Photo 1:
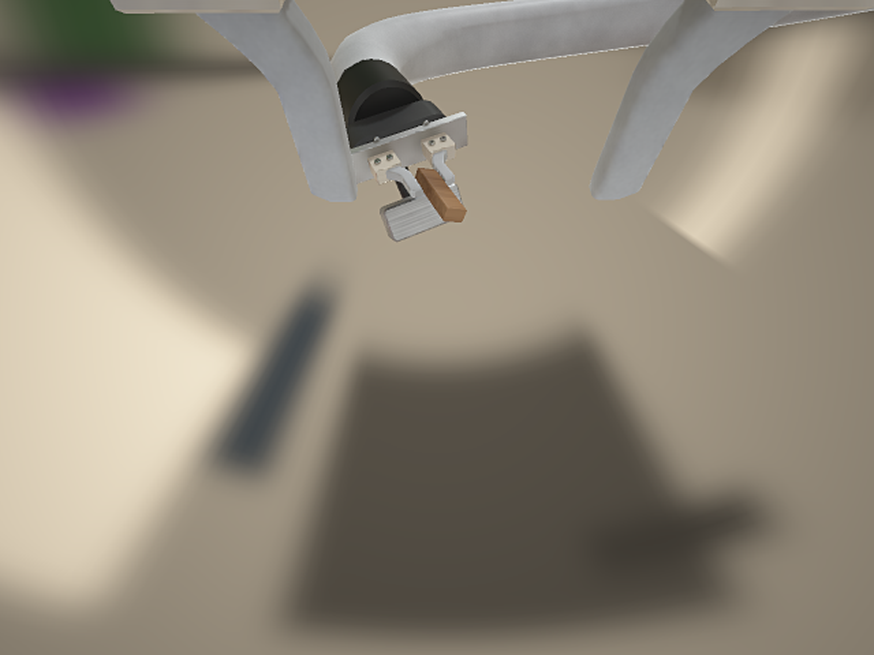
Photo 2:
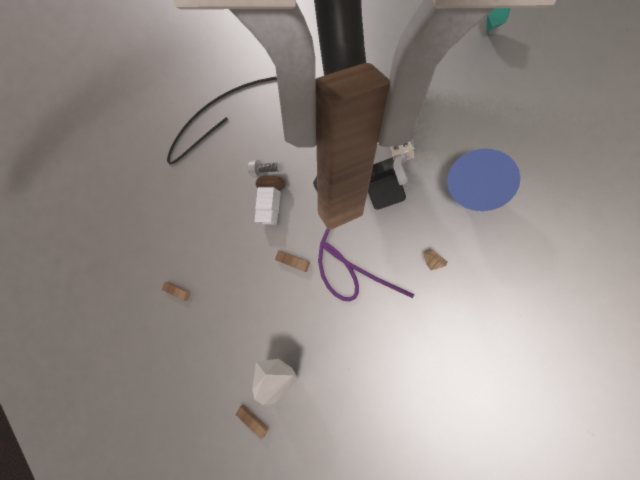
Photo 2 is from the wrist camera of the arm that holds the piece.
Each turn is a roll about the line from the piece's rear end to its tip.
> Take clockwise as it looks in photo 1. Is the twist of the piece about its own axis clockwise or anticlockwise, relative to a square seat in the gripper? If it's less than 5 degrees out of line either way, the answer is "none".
Clockwise
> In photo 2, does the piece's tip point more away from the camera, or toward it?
Away
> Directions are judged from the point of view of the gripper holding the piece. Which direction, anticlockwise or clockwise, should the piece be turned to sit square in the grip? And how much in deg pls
Clockwise, 27.1 degrees
